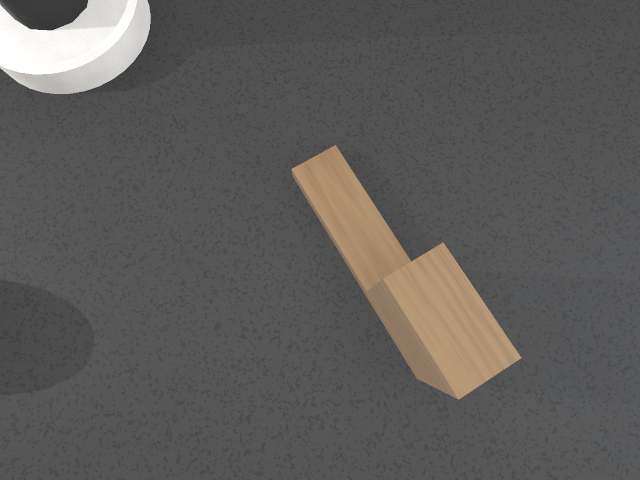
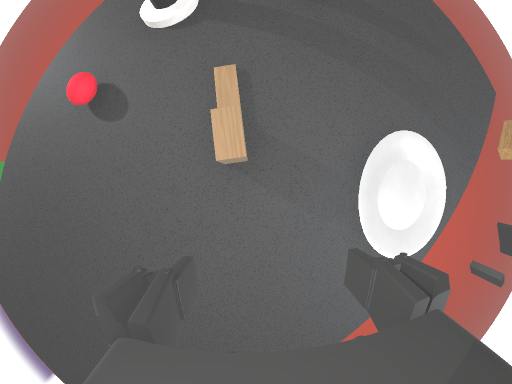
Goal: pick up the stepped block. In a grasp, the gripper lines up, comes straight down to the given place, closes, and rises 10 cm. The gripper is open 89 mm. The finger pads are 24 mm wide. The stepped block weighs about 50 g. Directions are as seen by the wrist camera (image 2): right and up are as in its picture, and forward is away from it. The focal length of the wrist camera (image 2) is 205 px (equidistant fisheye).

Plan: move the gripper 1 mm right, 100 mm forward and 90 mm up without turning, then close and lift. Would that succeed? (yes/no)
no
